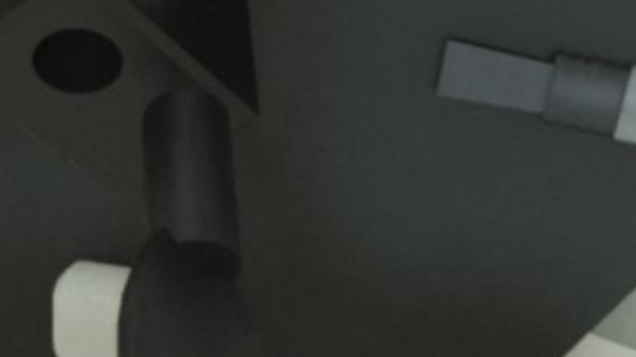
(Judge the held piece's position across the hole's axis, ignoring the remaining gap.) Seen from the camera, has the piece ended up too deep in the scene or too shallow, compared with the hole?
Too deep
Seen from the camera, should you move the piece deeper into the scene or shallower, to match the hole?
Shallower
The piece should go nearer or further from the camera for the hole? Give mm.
Nearer, 4.4 mm.
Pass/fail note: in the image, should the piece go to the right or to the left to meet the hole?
To the left
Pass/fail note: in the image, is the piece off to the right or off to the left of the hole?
Off to the right
